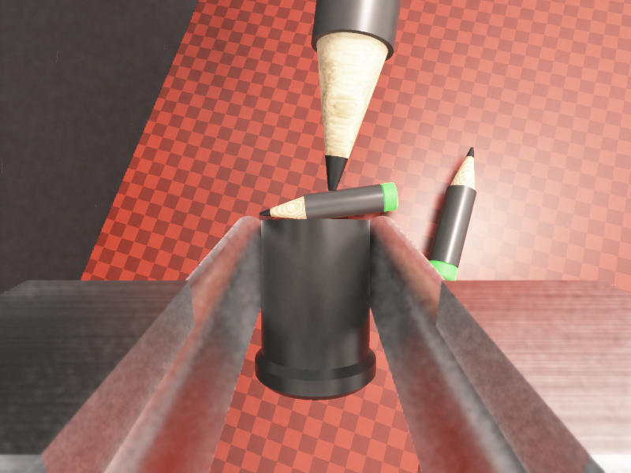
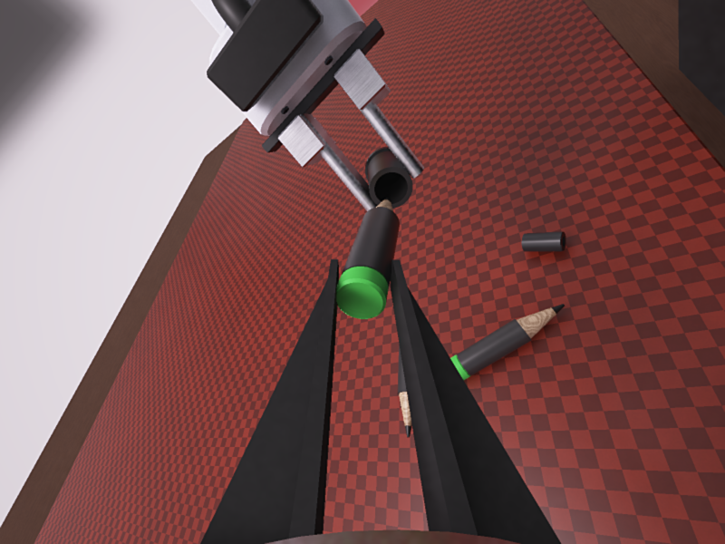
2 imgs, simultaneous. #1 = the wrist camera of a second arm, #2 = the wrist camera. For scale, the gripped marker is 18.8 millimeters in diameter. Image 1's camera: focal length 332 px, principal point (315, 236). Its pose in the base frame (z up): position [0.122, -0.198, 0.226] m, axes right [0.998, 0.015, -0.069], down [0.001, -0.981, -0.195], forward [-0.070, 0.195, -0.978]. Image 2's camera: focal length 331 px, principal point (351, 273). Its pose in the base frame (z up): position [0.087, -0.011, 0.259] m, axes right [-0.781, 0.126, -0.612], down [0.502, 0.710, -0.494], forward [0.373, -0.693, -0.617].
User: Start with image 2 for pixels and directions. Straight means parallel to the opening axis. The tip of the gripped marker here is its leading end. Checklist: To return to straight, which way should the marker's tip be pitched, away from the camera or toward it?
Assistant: The tip should be pitched 4° toward the camera.
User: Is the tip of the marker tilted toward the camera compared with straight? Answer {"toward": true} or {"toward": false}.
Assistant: {"toward": false}
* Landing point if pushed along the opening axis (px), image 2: (386, 193)
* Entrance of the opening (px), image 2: (391, 188)
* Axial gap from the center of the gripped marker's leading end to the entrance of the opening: 7.3 mm
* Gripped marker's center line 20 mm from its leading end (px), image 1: (344, 105)
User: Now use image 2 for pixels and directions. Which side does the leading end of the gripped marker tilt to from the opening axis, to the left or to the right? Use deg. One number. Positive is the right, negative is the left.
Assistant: 10
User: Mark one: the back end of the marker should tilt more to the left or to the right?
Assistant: right
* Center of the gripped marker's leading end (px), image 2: (387, 198)
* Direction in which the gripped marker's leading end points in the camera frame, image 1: [-0.13, 0.98, 0.15]
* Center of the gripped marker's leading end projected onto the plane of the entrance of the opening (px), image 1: (331, 221)
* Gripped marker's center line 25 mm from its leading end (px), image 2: (382, 217)
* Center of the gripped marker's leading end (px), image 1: (331, 190)
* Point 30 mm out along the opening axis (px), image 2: (396, 210)
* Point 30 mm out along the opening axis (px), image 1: (315, 95)
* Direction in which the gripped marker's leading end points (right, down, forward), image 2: [0.20, -0.57, 0.80]
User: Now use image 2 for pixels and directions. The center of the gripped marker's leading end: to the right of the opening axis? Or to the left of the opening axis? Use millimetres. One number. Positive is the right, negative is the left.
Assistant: -3.1
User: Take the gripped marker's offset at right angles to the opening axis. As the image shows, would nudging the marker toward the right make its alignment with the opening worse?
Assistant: No
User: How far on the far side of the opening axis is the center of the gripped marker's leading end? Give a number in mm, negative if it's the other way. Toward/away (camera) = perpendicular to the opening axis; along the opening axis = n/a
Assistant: 2.6
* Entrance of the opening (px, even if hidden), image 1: (315, 220)
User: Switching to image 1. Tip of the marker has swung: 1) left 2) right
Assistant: 1
